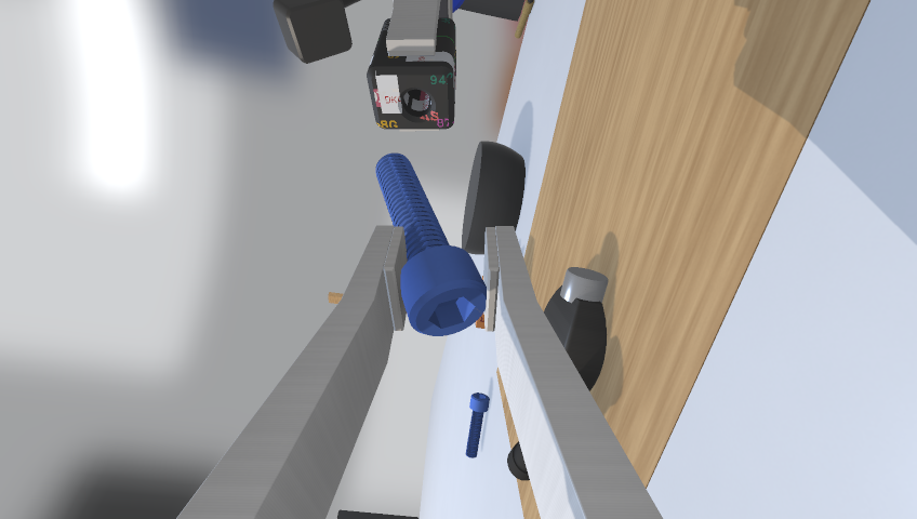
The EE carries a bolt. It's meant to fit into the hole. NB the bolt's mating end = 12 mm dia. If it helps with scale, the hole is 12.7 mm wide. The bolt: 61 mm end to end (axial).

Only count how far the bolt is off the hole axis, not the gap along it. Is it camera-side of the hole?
Yes.
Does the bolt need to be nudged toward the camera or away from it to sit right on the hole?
Away from it
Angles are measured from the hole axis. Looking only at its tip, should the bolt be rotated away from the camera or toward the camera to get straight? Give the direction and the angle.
Toward the camera, 10.9°
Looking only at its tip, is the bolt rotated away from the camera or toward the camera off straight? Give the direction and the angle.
Away from the camera, 10.9°
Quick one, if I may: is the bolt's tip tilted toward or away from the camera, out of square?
Away
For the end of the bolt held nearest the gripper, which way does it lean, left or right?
right
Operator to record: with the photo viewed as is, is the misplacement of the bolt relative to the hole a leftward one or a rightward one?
Leftward
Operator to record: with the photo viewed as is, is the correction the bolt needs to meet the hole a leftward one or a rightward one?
Rightward
